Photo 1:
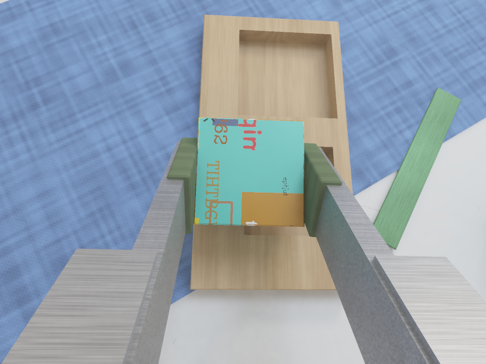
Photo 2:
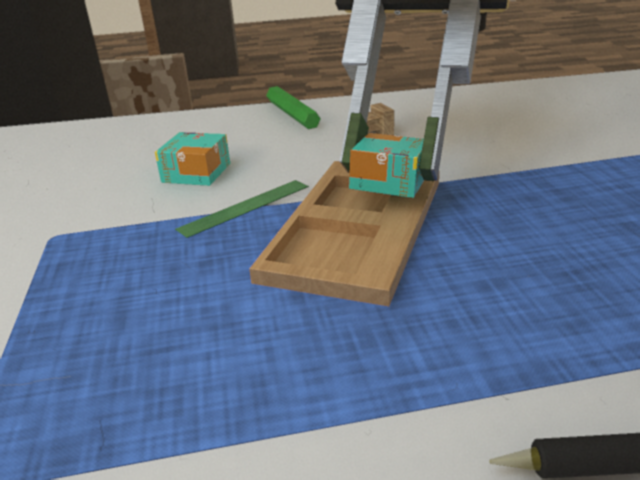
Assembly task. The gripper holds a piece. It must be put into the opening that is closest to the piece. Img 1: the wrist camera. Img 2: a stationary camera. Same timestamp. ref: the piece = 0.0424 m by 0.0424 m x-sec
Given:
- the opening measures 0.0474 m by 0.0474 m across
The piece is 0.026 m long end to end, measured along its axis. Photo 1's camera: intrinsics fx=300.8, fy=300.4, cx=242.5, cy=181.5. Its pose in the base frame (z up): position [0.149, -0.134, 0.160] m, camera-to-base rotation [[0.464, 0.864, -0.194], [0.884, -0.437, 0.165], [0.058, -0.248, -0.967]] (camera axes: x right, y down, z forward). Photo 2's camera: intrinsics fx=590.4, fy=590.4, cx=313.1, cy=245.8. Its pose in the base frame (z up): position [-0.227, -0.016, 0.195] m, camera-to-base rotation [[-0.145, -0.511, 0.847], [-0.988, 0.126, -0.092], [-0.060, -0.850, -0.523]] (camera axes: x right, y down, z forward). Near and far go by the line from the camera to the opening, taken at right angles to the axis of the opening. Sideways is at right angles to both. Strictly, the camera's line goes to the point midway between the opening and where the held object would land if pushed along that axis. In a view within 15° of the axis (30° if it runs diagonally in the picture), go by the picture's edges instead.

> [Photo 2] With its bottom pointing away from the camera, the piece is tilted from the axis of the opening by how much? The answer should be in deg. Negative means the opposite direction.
-5
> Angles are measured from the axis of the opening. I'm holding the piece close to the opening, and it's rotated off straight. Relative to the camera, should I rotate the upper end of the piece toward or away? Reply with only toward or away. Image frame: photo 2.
toward
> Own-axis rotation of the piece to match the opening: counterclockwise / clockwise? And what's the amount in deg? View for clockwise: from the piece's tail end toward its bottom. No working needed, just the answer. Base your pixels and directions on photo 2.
Counterclockwise, 1 degree
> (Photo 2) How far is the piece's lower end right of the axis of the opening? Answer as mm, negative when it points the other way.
21.7
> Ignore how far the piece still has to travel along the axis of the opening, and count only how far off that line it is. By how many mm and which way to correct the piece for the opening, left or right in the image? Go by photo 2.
21.7 mm left
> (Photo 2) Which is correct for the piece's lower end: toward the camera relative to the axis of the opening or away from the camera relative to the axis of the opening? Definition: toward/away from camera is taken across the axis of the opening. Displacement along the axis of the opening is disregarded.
Toward
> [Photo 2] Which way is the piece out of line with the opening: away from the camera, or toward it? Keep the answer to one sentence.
It is out of line toward the camera.
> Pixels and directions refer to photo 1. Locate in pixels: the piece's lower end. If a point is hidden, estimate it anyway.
(247, 180)
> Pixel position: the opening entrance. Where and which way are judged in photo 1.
(290, 188)
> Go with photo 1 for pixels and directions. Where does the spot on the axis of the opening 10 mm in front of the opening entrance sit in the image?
(294, 184)
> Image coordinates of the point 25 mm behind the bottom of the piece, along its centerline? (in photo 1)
(250, 171)
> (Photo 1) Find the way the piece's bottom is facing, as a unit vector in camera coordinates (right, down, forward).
[-0.02, 0.14, 0.99]
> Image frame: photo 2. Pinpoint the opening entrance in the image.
(356, 192)
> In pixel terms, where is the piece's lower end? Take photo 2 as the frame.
(388, 182)
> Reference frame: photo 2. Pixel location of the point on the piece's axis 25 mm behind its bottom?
(391, 146)
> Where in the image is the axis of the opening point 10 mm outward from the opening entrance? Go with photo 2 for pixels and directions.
(356, 179)
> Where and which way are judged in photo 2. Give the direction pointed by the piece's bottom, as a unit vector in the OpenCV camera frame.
[-0.01, 0.89, 0.45]
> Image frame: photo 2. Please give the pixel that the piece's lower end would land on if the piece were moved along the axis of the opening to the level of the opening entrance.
(388, 196)
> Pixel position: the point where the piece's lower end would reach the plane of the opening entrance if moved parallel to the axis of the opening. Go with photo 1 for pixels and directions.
(246, 185)
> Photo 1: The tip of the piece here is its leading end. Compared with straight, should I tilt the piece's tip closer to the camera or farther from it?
Closer to the camera.
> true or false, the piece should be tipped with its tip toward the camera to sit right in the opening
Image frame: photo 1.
true
